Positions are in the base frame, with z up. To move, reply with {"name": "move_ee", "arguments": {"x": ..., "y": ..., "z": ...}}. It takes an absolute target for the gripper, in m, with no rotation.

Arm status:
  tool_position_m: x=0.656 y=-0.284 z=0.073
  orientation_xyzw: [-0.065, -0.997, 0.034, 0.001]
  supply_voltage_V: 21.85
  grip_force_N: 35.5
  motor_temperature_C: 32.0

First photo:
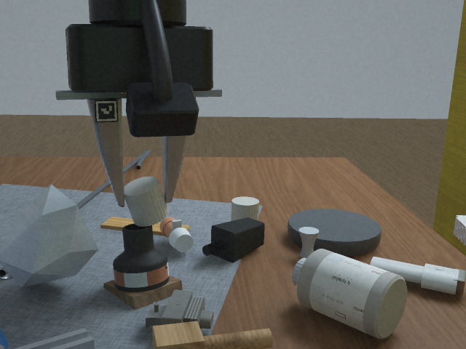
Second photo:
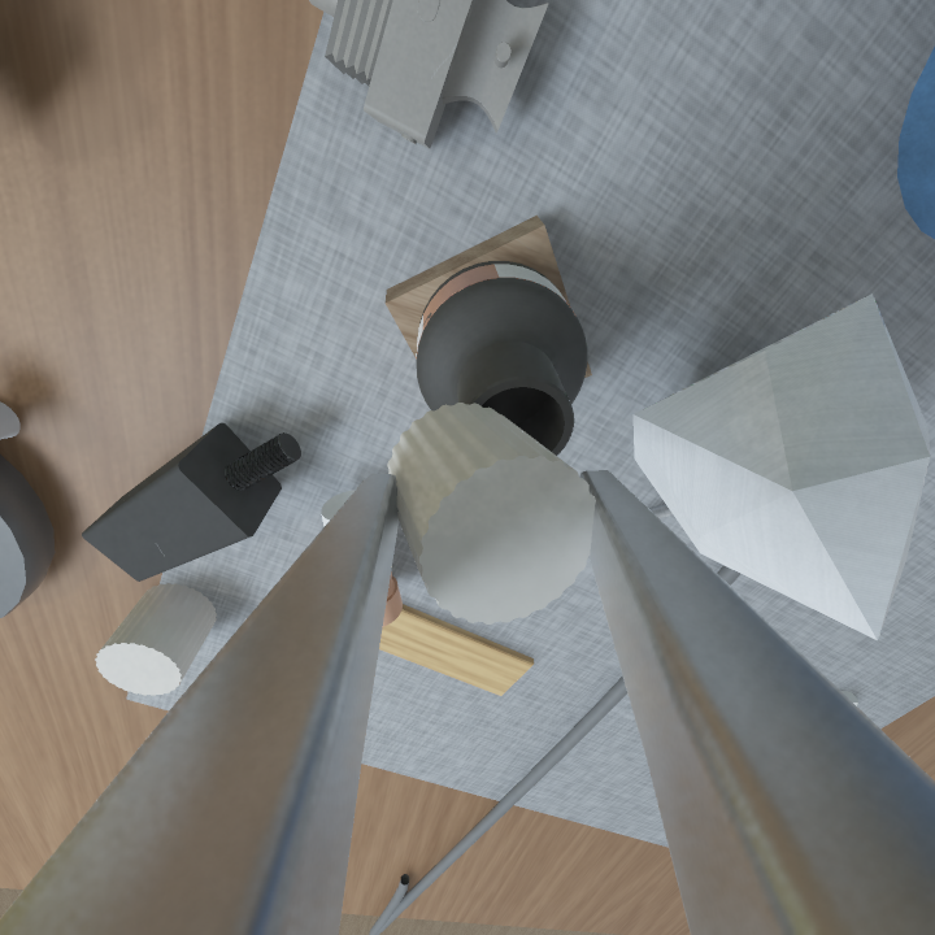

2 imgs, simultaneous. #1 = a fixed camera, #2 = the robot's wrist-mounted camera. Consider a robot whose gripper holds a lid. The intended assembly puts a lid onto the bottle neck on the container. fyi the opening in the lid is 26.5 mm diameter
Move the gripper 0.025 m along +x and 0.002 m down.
{"name": "move_ee", "arguments": {"x": 0.681, "y": -0.284, "z": 0.071}}
